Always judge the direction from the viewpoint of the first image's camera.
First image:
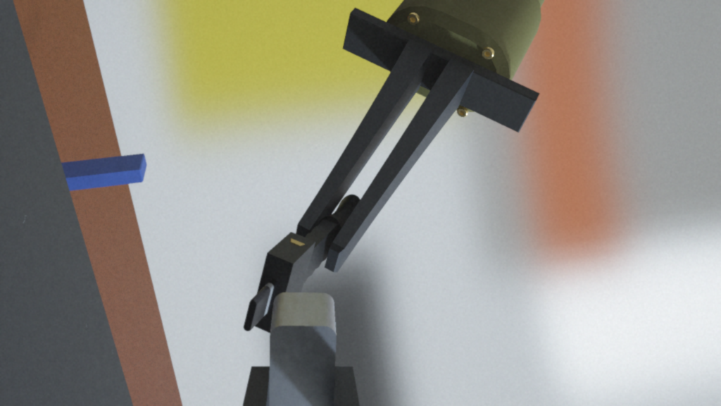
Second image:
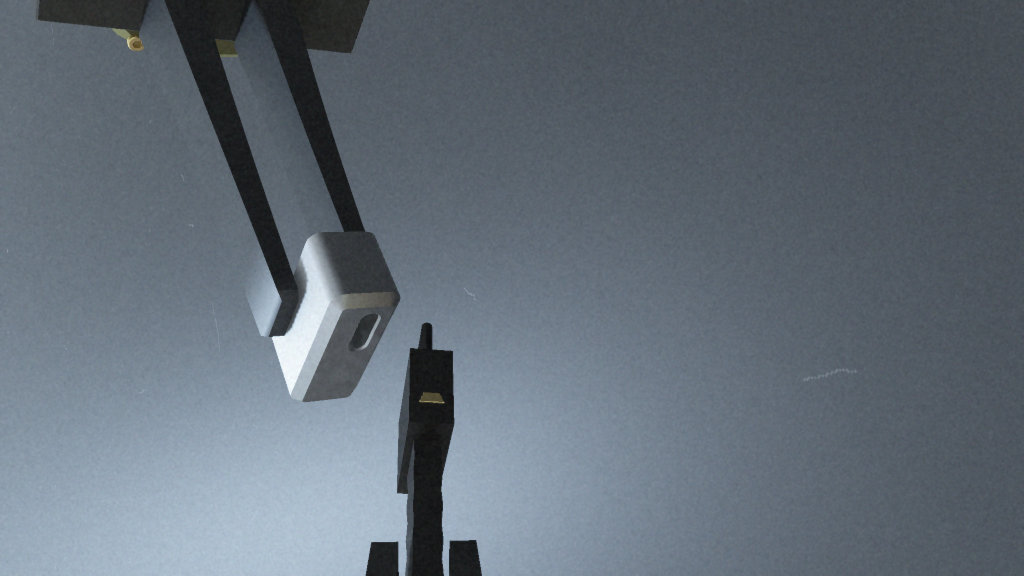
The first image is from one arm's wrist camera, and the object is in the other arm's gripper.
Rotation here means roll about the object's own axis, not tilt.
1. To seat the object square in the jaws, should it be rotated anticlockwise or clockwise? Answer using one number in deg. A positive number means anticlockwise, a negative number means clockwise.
-6.1

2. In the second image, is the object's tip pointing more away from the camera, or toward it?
away

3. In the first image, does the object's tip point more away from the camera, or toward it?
toward

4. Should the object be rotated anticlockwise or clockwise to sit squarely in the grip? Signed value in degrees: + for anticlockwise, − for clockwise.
-6.1
